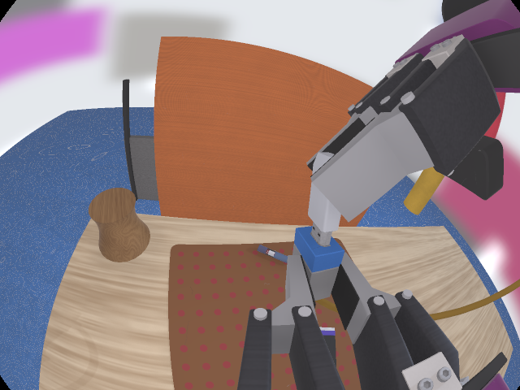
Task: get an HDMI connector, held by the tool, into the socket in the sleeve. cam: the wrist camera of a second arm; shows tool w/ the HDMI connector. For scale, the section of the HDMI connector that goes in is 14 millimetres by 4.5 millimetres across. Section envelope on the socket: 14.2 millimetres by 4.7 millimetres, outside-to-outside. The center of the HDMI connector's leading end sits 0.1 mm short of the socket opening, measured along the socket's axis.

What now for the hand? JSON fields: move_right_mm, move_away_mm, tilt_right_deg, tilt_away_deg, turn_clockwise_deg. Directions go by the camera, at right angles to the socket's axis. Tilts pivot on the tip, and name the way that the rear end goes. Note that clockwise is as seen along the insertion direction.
{"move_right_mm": 0.0, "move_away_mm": 0.0, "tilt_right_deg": 0, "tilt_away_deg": 0, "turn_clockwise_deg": -1}
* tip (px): (319, 238)
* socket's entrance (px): (319, 238)
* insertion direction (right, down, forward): [-0.02, 0.92, 0.39]
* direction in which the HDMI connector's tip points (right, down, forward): [-0.02, 0.92, 0.39]
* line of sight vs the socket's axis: 57 deg
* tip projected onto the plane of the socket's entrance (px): (319, 238)
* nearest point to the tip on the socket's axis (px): (319, 238)
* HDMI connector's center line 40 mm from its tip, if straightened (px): (330, 158)
